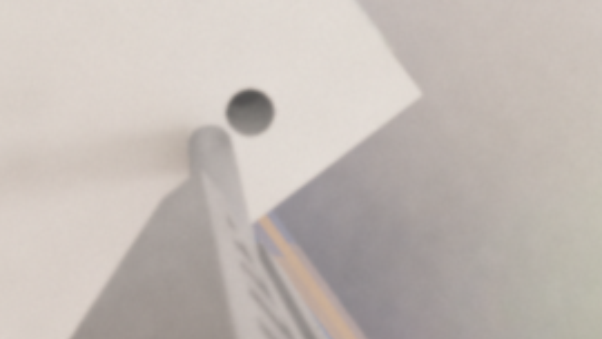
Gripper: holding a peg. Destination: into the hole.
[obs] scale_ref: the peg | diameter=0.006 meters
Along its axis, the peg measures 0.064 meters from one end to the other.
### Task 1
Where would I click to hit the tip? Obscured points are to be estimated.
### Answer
(210, 147)
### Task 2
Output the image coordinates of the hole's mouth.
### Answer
(250, 112)
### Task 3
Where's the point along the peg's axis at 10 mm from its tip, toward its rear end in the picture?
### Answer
(213, 166)
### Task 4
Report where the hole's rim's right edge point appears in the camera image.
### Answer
(275, 112)
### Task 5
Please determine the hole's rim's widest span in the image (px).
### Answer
50
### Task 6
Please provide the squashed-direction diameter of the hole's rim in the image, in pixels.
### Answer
48
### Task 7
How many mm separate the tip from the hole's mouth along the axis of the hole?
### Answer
Can't tell exactly when looking along the axis: about 0 to 3 mm. A look from the side would help.
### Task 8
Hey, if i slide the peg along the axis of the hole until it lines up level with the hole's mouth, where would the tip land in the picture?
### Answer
(210, 146)
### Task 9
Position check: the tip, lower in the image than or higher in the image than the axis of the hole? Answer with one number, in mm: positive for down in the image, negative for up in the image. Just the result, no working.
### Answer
4.5
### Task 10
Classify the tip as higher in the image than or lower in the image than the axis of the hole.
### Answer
Lower
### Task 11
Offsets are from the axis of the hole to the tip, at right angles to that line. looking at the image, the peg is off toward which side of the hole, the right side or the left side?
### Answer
the left side
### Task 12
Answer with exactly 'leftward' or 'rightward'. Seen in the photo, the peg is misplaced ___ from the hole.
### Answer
leftward
